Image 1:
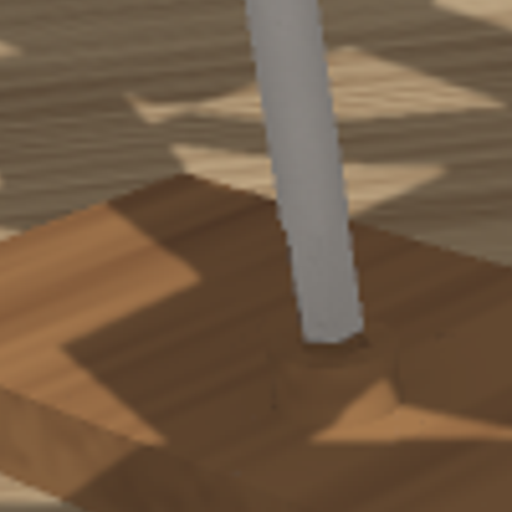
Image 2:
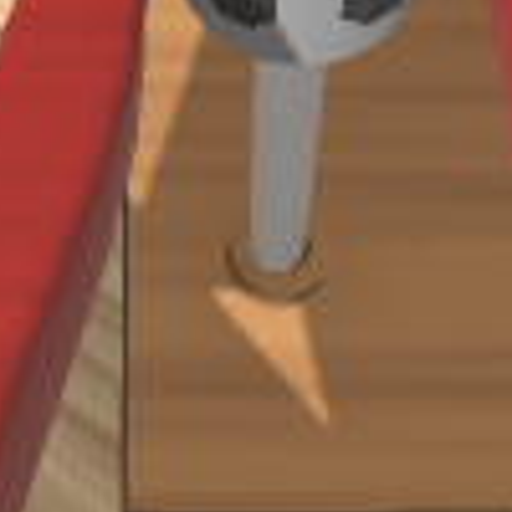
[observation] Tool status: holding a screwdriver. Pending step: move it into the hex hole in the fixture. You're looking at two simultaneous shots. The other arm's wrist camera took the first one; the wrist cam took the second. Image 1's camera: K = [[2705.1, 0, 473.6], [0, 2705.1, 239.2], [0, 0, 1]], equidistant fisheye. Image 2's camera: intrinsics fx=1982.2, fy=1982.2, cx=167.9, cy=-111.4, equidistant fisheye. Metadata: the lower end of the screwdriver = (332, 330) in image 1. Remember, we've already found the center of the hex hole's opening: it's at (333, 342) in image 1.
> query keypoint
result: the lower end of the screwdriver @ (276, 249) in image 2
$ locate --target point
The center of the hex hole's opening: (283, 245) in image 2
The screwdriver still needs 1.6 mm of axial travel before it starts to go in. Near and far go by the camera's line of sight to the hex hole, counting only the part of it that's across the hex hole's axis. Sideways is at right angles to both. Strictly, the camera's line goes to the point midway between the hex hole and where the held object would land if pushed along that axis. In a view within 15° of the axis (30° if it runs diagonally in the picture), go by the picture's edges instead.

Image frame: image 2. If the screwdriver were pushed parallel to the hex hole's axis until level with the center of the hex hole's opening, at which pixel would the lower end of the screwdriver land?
(274, 254)

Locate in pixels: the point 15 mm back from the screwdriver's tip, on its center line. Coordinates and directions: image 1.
(306, 162)

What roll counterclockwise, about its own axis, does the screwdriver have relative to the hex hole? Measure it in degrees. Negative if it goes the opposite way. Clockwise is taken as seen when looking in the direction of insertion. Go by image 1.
-7

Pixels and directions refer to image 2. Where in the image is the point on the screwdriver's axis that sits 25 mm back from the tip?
(282, 169)

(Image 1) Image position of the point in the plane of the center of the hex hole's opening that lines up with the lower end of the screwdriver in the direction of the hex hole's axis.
(333, 349)

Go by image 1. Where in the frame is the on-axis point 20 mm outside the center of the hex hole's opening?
(320, 108)

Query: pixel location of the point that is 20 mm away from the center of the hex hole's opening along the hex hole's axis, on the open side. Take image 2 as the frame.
(315, 182)

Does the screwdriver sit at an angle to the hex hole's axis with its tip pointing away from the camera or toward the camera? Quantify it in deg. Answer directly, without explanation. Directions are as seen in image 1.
5° away

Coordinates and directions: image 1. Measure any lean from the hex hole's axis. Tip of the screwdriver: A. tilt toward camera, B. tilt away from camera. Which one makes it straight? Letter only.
A

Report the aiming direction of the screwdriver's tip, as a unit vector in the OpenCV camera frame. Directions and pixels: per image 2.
[0.03, 0.45, 0.89]

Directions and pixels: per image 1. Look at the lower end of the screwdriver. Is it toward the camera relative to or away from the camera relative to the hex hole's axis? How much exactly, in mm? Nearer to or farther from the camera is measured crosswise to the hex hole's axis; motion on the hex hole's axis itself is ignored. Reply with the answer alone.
1.4 mm toward

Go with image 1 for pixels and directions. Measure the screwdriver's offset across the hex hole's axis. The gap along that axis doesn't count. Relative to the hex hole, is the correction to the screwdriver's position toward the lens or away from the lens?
Away from the lens
